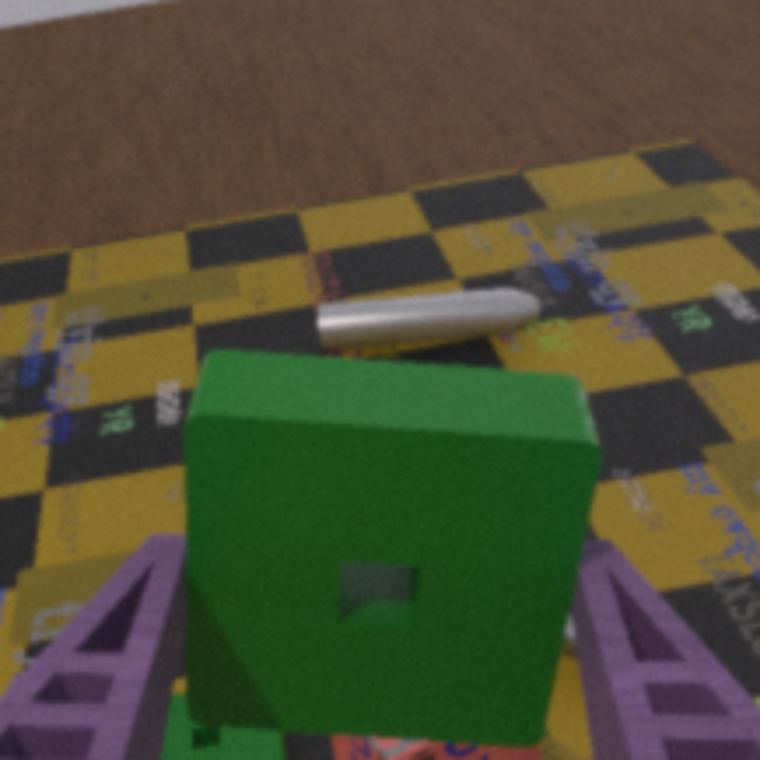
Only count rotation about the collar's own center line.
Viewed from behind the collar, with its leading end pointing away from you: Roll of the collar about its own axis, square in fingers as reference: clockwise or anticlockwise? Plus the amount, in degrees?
clockwise, 4°
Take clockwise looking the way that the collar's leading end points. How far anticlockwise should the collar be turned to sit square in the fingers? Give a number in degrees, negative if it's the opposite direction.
4
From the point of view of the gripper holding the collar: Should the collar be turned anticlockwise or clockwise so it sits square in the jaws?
anticlockwise
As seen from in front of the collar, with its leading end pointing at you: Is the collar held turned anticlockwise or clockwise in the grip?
anticlockwise
